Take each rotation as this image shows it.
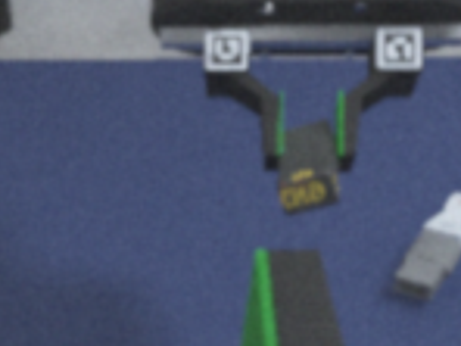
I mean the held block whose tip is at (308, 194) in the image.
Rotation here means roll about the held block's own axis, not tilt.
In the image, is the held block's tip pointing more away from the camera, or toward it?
Toward
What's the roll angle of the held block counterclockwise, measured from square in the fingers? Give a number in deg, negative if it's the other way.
17.9
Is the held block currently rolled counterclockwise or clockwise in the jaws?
Counterclockwise
